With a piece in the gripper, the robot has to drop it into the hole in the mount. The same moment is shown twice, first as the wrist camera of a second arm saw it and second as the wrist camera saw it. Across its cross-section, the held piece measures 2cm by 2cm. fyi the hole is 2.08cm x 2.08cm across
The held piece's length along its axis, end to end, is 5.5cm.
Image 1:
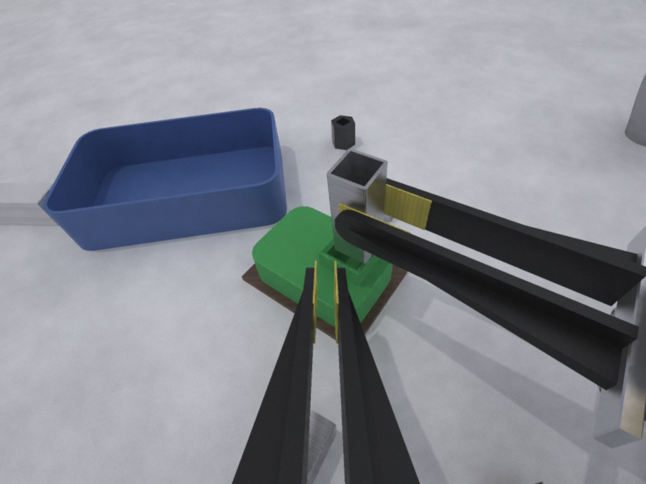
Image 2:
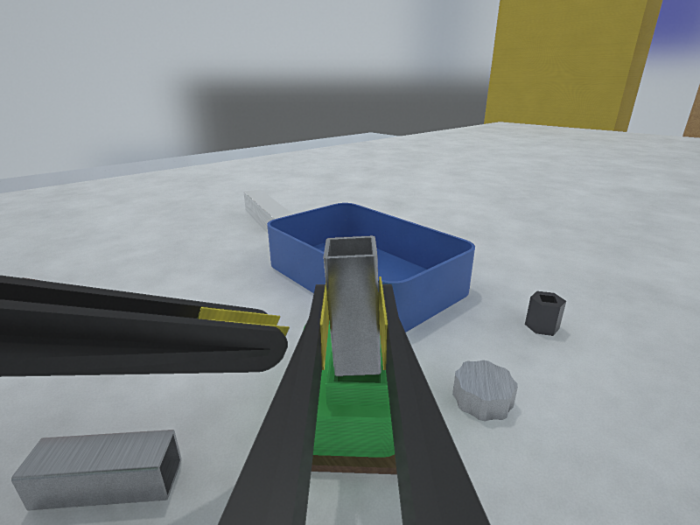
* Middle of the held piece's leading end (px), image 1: (358, 243)
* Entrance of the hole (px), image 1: (351, 246)
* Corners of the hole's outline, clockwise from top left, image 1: (346, 228), (376, 242), (357, 267), (326, 251)
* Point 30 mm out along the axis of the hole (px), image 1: (351, 210)
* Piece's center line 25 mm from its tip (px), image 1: (357, 213)
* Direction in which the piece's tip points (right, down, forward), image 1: [0.09, 0.60, 0.80]
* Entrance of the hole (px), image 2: (357, 363)
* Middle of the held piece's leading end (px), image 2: (357, 359)
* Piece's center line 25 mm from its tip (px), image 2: (354, 312)
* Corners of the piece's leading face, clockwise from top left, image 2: (336, 346), (378, 344), (381, 374), (334, 375)
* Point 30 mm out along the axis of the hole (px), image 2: (358, 308)
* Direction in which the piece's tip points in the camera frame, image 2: [0.06, 0.91, 0.41]
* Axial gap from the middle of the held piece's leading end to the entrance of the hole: 6 mm
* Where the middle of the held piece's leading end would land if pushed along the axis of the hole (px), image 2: (357, 370)
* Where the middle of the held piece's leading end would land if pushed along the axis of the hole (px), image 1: (358, 250)
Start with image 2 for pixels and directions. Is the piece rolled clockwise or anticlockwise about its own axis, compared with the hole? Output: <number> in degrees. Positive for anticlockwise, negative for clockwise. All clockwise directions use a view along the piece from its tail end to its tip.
2
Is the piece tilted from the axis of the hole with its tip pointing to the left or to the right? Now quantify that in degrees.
3° right
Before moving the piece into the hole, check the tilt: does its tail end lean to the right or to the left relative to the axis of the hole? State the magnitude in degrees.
3° left
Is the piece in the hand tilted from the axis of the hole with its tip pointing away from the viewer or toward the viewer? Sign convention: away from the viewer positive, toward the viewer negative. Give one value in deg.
0
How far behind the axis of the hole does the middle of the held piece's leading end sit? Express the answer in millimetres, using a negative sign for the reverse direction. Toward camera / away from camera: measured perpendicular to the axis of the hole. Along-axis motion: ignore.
-5
